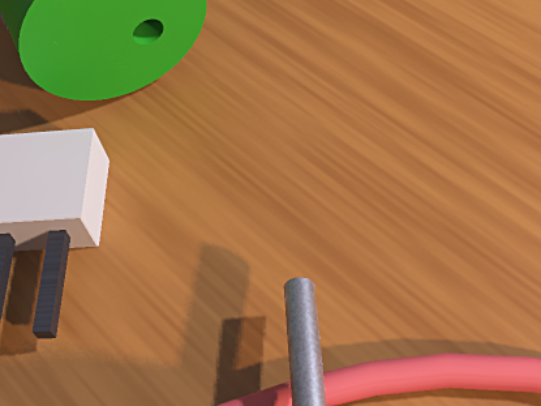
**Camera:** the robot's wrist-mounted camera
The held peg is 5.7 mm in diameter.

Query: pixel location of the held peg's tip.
x=298, y=284

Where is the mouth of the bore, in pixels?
x=148, y=31

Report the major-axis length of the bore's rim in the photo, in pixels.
33

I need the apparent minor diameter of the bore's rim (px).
23

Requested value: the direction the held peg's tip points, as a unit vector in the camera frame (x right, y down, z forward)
[-0.03, -0.72, 0.70]

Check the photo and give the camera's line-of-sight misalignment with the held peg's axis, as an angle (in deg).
58

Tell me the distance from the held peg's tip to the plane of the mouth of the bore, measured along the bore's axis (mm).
66.9

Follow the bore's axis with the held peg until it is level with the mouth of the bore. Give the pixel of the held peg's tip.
x=165, y=50

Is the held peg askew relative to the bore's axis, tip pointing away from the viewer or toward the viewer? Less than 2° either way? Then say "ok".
away

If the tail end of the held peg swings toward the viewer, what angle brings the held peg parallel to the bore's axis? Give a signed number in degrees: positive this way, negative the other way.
-10

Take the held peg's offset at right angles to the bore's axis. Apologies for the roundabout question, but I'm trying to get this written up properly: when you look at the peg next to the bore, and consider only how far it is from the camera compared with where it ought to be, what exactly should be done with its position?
Move it closer to the camera

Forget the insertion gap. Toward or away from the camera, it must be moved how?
Toward the camera

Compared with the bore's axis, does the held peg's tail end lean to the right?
no

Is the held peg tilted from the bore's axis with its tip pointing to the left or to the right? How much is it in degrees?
21° right

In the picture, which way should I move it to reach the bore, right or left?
left
